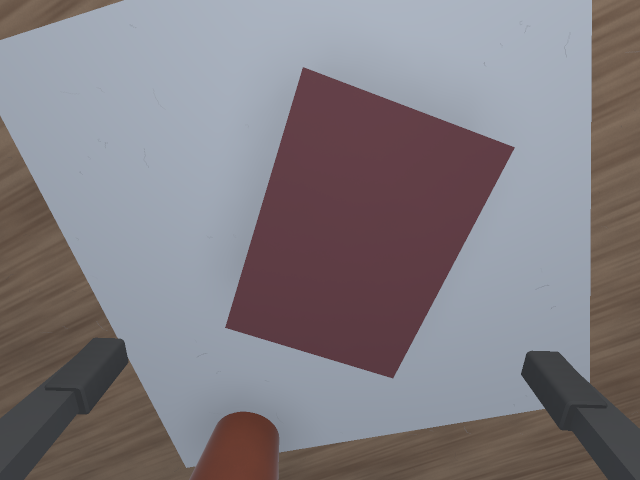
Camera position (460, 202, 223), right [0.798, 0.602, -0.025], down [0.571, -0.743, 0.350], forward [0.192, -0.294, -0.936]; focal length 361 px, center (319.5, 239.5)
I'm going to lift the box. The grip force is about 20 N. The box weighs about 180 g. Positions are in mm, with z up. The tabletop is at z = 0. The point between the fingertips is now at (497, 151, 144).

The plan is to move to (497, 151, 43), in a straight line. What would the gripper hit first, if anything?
The box

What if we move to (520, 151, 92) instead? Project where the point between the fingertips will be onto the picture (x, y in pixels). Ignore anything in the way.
(368, 302)

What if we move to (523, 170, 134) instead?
(433, 336)

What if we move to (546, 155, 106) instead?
(431, 350)

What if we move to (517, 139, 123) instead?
(348, 367)
